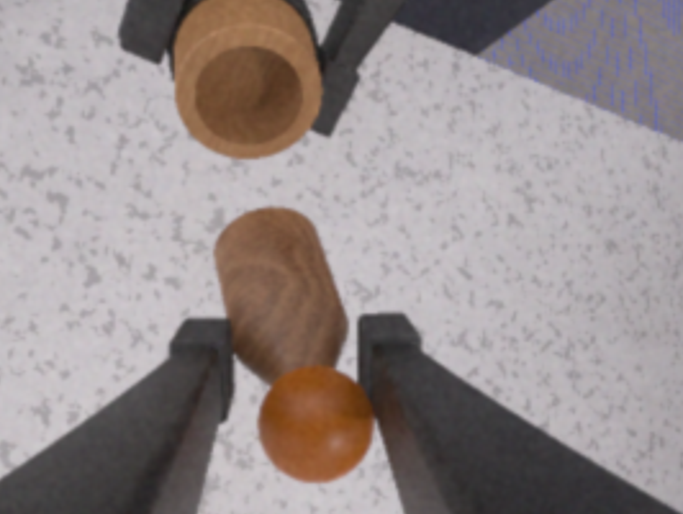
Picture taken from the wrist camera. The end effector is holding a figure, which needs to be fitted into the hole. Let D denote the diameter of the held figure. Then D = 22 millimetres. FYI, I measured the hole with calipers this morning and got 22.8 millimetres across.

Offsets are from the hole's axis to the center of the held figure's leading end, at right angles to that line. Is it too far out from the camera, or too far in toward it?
Too far out from the camera, 17 mm.
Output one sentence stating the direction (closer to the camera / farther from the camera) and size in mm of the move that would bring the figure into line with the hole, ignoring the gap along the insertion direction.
Move it 17 mm closer to the camera.
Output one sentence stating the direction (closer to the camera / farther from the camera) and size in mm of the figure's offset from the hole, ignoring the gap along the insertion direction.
The figure is 17 mm farther from the camera.
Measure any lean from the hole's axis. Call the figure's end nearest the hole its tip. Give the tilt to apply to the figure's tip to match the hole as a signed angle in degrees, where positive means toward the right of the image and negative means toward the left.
+6°
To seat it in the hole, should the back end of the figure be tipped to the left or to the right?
left
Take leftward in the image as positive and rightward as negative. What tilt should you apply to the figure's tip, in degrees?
-6°
